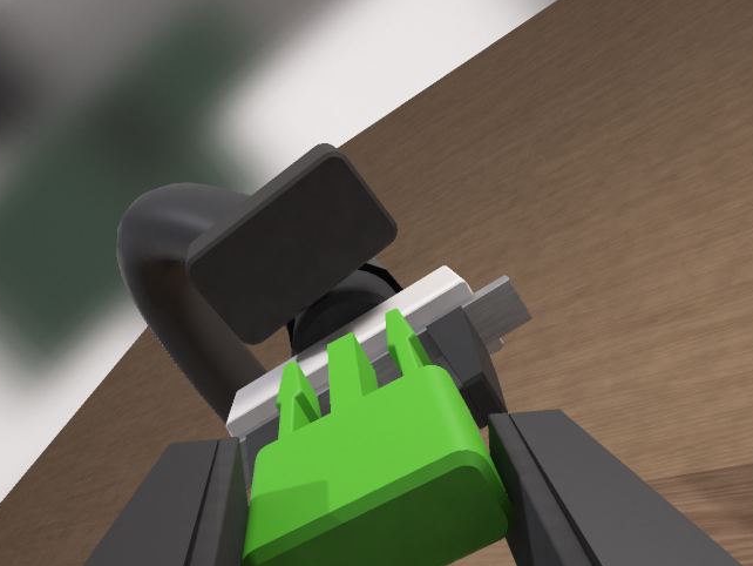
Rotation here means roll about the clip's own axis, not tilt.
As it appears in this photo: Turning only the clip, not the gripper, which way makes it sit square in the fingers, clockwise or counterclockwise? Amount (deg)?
23° clockwise
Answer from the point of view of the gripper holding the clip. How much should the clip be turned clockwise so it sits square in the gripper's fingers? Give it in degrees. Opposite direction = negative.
23
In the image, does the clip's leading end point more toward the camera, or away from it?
away
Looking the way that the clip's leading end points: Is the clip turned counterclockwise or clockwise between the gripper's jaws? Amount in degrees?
23° counterclockwise
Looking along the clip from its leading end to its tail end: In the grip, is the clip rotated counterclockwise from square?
no
